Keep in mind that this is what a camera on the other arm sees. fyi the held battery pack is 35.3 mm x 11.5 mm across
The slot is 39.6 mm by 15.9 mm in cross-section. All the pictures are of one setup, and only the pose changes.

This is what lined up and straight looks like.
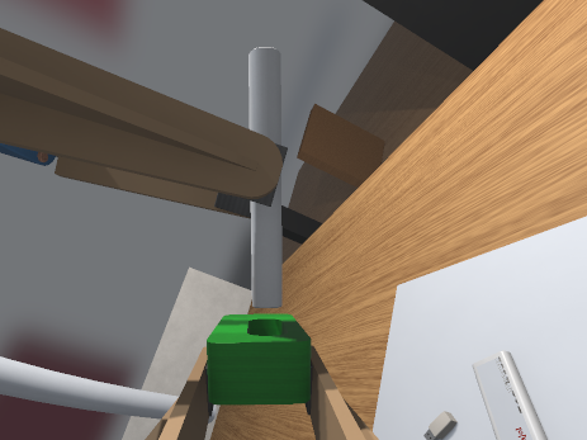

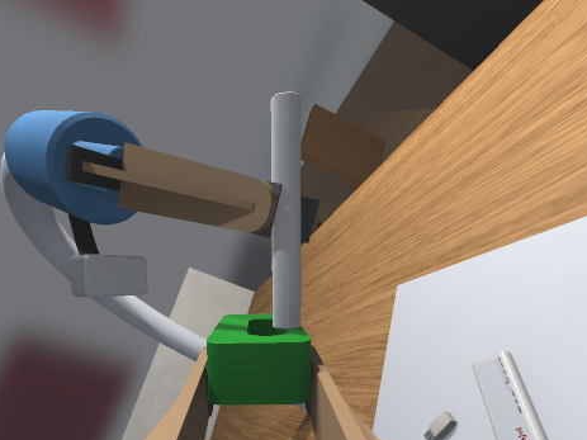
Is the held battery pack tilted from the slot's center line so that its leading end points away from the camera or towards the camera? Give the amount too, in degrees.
0 degrees
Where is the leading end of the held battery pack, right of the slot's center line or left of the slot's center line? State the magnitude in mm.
9.6 mm right
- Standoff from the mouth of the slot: 0.2 mm

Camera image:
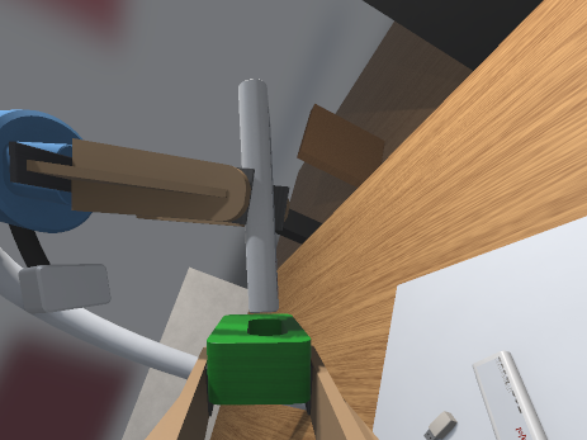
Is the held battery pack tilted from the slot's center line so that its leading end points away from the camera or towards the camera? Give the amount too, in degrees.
5 degrees towards
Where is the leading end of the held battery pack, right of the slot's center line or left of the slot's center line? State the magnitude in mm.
0.3 mm left
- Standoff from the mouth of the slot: 6.0 mm

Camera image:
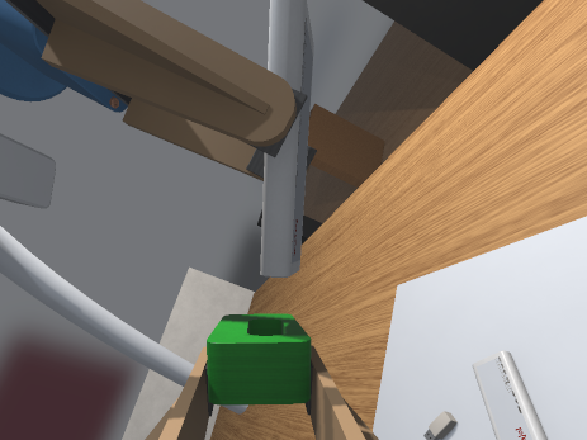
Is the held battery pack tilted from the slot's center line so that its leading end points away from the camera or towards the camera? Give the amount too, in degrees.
6 degrees away
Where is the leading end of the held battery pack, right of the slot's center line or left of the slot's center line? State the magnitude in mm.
6.8 mm right
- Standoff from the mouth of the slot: 22.7 mm

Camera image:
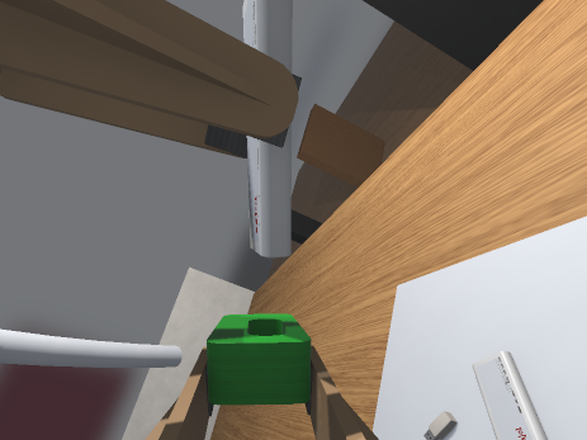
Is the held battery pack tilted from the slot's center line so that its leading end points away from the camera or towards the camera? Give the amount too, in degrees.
11 degrees away
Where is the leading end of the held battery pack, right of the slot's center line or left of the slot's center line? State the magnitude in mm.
1.3 mm right
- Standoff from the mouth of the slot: 31.7 mm

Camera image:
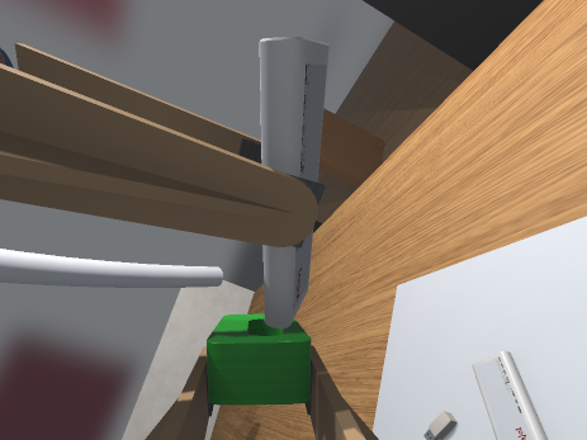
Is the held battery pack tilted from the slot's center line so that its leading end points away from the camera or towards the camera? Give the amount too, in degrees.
31 degrees away
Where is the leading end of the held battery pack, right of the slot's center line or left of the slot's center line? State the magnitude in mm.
9.5 mm right
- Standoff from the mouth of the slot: 8.7 mm
